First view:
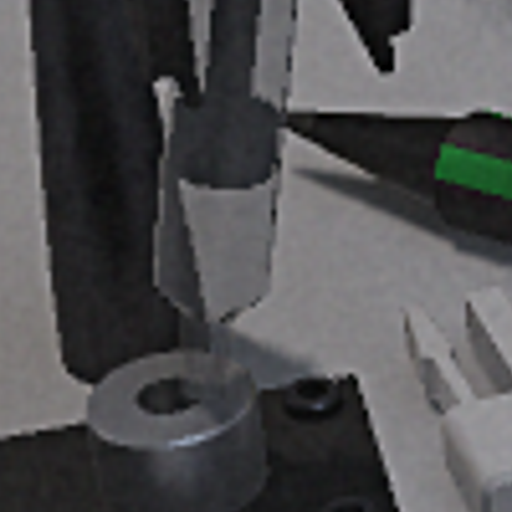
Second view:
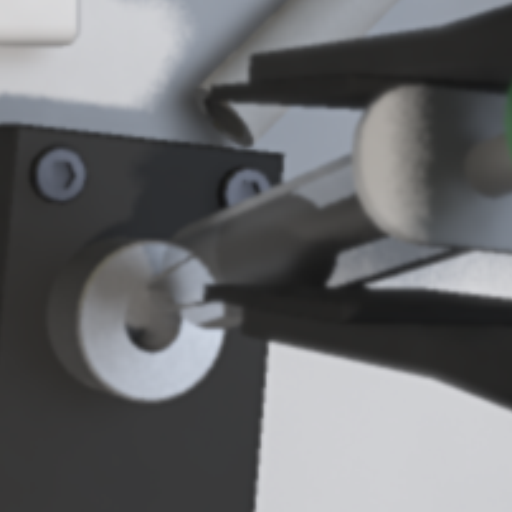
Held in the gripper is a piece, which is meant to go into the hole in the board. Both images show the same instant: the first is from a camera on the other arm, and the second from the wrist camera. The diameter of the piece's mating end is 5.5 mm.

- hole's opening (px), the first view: [169, 395]
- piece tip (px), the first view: [202, 390]
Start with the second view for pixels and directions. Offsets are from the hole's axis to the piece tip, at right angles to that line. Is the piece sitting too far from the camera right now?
Yes
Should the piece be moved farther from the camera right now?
No
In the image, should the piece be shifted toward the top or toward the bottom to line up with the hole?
Toward the bottom
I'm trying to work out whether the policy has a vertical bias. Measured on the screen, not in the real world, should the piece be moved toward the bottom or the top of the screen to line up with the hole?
Bottom
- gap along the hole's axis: 1 mm
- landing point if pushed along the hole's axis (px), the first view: [203, 395]
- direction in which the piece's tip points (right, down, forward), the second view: [-0.32, 0.27, 0.91]
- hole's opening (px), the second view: [153, 321]
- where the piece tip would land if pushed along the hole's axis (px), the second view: [164, 291]
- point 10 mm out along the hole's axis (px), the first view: [155, 312]
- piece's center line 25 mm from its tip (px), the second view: [262, 256]
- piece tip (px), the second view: [167, 292]
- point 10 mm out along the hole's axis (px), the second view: [189, 328]
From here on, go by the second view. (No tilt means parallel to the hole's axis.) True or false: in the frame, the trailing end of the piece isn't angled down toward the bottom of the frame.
True
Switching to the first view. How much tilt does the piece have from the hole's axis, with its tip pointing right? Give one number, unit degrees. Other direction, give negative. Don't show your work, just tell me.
-11.8
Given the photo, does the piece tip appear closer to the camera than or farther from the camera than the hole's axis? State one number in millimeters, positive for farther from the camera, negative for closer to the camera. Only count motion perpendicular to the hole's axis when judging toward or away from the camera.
-1
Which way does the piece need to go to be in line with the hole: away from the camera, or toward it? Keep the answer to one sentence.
It needs to go away from the camera.
